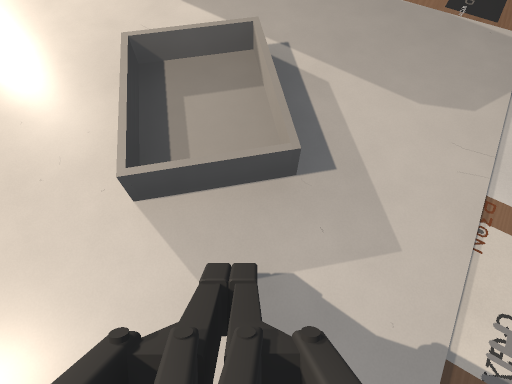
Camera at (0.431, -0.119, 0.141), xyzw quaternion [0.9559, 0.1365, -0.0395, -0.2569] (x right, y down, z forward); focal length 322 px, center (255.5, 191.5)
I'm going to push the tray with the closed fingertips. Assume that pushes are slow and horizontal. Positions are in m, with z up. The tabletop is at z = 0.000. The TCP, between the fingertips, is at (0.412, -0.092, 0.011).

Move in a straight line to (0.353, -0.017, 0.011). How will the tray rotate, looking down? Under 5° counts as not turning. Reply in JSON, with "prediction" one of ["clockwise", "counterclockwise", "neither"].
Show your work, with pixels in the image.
The push goes from (232, 288) to (171, 119).
In the image, it goes mostly up.
The center of mass is at (203, 104). Projected to the push's height, it's at (202, 98).
The push's line passes left of the center of mass.
Pushing up, left of the center of mass, turns it clockwise.
Answer: {"prediction": "clockwise"}
